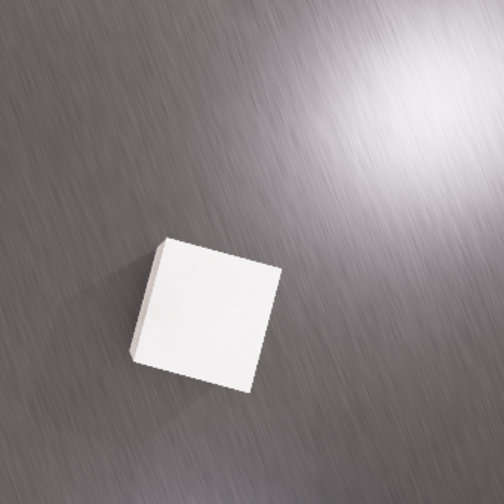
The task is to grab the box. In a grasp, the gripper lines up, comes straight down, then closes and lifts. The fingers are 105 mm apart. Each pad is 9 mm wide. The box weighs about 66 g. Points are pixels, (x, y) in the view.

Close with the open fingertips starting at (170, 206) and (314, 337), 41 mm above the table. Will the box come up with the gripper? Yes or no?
No
